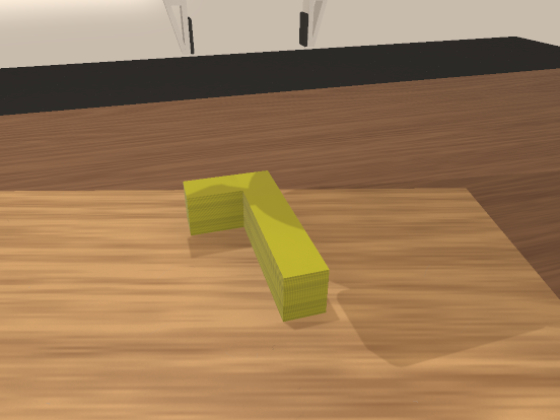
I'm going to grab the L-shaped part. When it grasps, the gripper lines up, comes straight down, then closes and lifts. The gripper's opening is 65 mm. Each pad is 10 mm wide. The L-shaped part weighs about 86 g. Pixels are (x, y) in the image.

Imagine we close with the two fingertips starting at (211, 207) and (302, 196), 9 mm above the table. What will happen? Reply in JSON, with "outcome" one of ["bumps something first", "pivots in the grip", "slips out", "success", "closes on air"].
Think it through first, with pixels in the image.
Way in: a finger hits the L-shaped part at (209, 185).
Answer: {"outcome": "bumps something first"}
